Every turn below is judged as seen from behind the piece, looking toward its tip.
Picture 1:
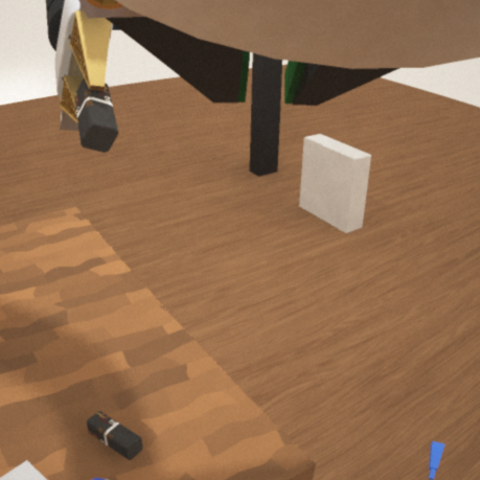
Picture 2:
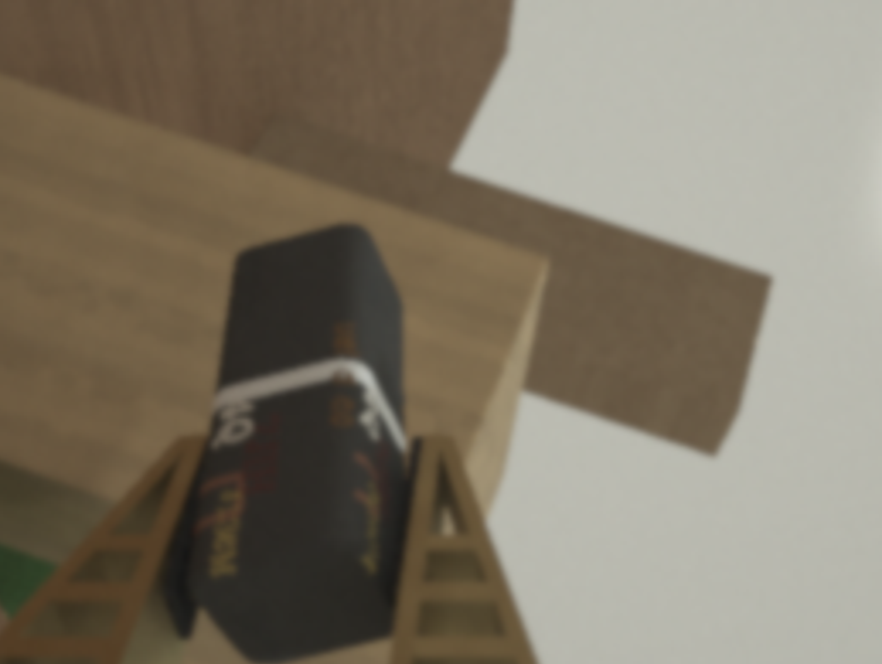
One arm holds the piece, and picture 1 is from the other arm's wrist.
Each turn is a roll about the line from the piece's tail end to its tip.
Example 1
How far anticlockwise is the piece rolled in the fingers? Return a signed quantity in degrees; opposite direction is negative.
14

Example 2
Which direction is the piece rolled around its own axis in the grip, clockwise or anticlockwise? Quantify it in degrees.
Anticlockwise, 14 deg
